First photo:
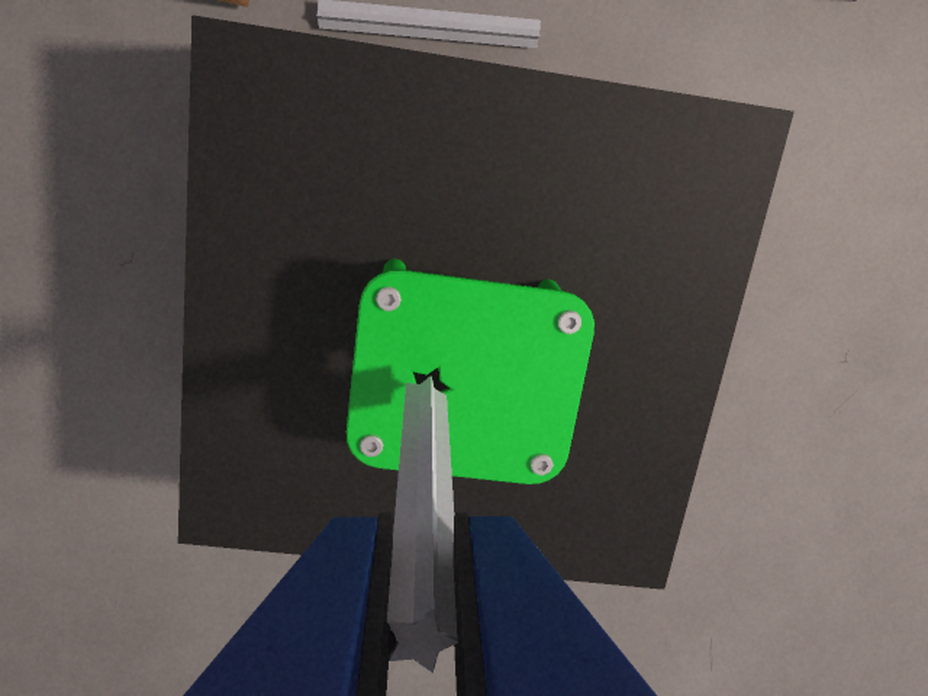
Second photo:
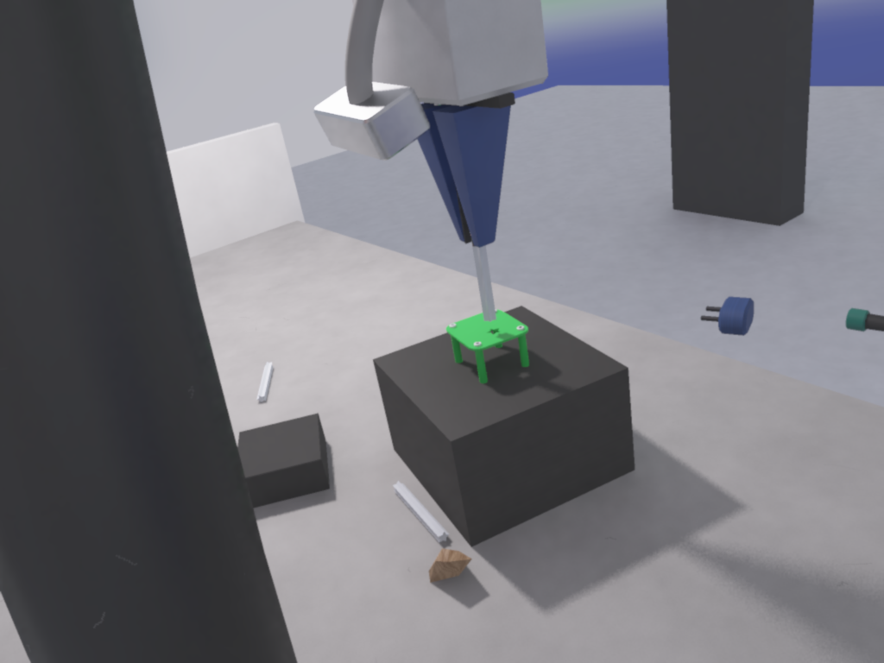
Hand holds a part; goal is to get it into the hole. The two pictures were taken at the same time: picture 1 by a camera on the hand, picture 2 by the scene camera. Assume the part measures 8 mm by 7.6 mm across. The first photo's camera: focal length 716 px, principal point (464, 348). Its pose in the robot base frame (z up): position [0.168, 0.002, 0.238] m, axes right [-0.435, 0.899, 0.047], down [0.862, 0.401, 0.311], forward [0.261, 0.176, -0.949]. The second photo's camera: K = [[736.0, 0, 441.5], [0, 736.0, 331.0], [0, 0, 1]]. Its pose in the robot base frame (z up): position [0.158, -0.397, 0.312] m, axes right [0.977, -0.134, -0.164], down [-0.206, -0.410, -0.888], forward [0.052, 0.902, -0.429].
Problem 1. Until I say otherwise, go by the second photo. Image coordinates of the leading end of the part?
(490, 319)

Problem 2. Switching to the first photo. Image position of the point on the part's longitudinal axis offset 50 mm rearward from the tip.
(421, 549)

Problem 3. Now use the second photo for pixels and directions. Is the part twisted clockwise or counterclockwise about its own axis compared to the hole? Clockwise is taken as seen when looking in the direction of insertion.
Counterclockwise

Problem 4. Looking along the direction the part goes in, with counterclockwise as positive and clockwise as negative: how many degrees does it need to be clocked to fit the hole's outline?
-7°

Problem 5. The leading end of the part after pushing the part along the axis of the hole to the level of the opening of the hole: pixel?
(492, 332)

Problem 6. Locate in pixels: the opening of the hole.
(494, 331)

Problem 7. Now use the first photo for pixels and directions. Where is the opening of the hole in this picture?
(428, 387)

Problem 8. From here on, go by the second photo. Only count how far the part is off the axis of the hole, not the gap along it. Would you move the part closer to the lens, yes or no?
No

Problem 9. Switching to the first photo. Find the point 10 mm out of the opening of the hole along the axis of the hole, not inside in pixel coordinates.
(428, 406)

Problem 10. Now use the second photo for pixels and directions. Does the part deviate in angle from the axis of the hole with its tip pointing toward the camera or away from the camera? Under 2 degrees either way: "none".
none

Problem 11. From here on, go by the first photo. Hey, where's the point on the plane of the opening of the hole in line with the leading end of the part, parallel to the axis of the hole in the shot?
(424, 377)

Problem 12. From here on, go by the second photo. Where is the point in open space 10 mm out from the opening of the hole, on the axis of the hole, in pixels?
(491, 317)

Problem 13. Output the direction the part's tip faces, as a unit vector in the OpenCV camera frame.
[0.16, 0.89, 0.43]

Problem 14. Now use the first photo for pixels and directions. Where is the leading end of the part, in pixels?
(424, 394)

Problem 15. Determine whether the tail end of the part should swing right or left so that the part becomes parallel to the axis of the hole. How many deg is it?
0 degrees
